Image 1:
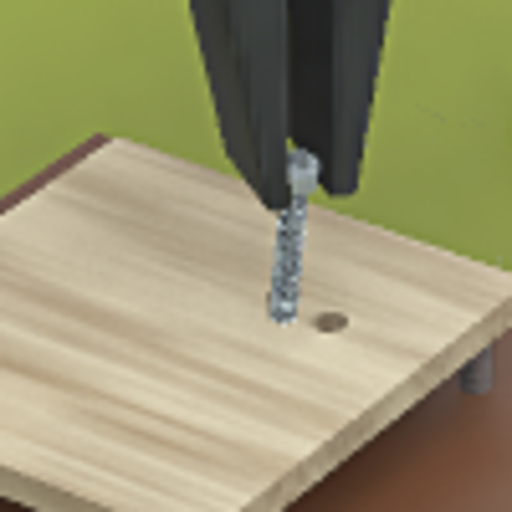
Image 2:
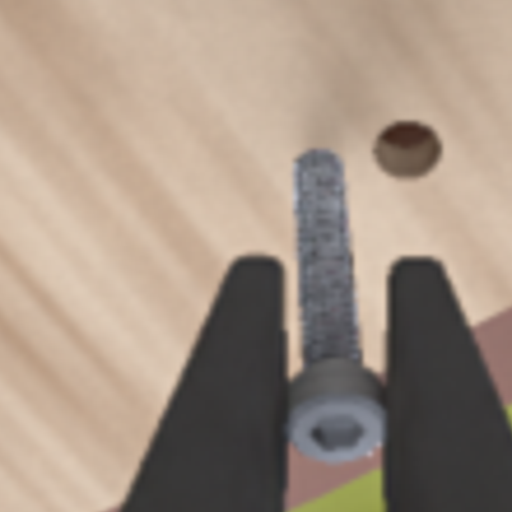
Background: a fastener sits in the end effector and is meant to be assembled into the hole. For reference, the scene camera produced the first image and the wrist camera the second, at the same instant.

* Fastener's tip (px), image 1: [282, 316]
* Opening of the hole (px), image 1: [329, 322]
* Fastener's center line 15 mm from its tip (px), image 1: [290, 228]
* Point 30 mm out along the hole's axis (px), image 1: [323, 132]
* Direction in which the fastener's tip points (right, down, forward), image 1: [-0.04, 0.83, 0.56]
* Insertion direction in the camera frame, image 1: [0.06, 0.89, 0.46]
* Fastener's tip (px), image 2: [317, 167]
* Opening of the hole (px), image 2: [407, 150]
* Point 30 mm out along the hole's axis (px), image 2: [426, 401]
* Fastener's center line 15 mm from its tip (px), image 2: [328, 306]
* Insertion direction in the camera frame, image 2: [0.01, -0.51, 0.86]
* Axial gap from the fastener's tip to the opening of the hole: 2.6 mm
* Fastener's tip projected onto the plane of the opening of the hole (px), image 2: [318, 150]
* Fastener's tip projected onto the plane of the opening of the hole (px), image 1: [282, 332]
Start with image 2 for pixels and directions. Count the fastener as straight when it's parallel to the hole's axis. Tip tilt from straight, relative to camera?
8.2° toward the camera.
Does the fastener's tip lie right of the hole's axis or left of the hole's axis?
Left
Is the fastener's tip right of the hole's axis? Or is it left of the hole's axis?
Left
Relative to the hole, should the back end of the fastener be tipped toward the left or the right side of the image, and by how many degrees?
Toward the left side, 3.2 degrees
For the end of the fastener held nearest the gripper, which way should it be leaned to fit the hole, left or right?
left
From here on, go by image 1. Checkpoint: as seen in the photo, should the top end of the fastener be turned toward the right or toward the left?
left
